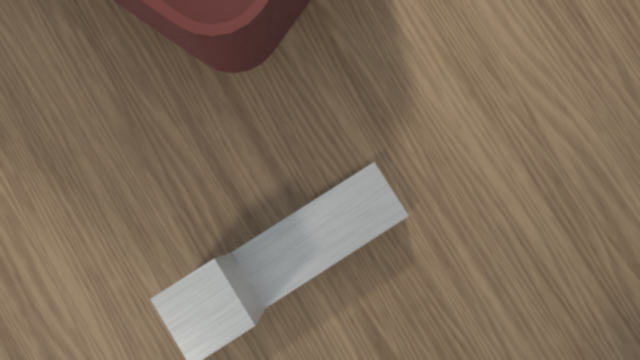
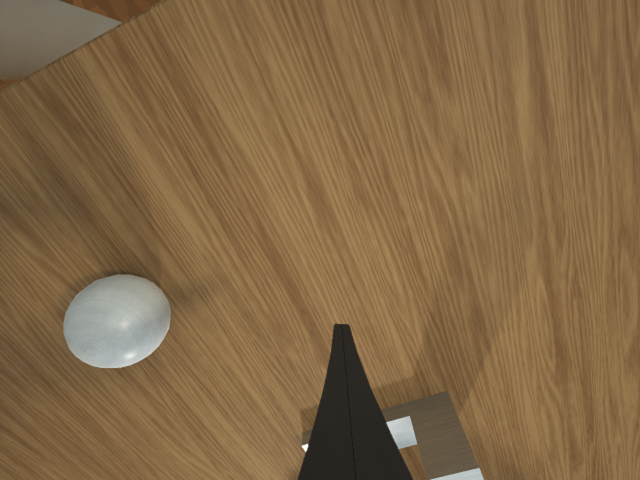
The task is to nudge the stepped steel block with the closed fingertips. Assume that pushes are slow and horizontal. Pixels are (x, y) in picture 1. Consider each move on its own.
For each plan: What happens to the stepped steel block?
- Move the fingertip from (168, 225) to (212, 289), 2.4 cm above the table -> It slides, and turns counterclockwise by about 15° (seen from above).
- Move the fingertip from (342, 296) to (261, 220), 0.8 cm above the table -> It slides, and turns counterclockwise by about 45° (seen from above).
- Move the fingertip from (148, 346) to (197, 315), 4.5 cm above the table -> It slides along with almost no turn.
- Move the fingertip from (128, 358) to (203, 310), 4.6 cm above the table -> It slides along with almost no turn.
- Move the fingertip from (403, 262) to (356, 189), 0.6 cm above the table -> It slides, and turns counterclockwise by about 20° (seen from above).
